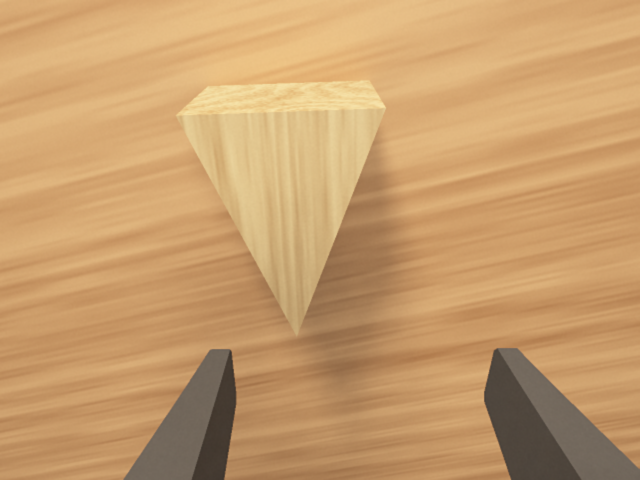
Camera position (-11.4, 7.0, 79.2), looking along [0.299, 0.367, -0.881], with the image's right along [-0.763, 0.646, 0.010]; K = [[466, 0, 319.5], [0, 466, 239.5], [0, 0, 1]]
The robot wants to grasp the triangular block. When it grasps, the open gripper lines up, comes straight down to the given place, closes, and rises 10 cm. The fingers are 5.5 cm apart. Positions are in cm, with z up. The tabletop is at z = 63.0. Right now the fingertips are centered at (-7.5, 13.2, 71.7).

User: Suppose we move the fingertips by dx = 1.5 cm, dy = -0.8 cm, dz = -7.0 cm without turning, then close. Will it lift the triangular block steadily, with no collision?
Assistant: Yes

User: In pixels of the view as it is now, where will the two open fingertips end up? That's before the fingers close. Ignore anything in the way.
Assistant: (217, 238) and (374, 238)
